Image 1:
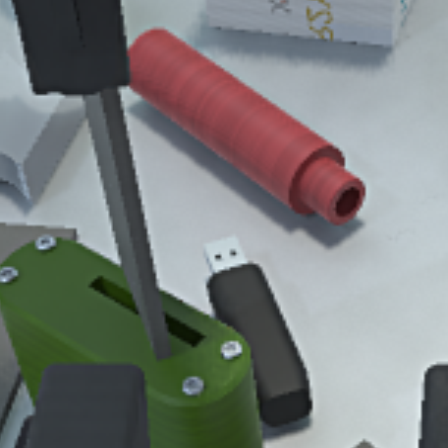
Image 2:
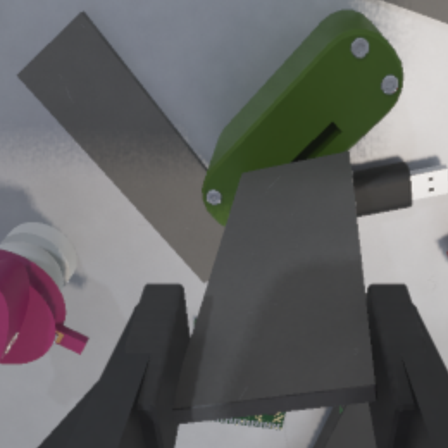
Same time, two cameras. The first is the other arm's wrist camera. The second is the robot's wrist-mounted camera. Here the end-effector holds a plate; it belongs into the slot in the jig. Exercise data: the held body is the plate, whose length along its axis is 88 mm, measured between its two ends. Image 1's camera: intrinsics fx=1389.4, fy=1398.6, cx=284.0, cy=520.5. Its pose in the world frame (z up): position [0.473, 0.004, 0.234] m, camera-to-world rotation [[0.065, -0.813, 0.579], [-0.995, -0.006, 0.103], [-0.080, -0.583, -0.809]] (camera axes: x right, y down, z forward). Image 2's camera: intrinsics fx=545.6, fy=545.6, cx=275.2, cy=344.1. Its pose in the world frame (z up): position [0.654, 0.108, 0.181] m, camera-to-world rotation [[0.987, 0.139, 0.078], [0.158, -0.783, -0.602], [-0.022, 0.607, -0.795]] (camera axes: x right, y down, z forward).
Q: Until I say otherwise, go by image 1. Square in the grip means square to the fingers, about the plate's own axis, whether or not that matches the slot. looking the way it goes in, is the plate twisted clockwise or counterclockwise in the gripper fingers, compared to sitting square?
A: counterclockwise
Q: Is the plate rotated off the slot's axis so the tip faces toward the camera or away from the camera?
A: away
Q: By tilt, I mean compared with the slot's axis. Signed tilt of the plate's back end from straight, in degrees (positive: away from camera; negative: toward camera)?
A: -3°
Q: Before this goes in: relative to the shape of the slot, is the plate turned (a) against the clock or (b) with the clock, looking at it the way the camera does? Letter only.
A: b
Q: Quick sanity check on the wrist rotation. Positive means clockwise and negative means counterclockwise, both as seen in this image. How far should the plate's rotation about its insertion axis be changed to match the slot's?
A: -32°
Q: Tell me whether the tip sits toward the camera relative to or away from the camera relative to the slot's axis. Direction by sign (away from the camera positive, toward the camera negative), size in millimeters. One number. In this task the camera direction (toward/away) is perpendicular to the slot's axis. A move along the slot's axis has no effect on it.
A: 0.0
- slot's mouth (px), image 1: (145, 310)
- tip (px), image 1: (145, 307)
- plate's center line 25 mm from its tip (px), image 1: (125, 214)
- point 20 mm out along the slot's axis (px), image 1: (128, 234)
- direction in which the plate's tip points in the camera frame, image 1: [0.06, 0.55, 0.83]
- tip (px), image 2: (295, 167)
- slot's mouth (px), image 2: (295, 166)
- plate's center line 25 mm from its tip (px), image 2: (291, 208)
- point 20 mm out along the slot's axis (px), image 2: (296, 196)
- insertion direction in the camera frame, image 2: [0.02, -0.61, 0.79]
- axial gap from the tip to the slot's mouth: 0.8 mm
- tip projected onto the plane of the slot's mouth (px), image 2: (295, 166)
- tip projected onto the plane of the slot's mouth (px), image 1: (145, 310)
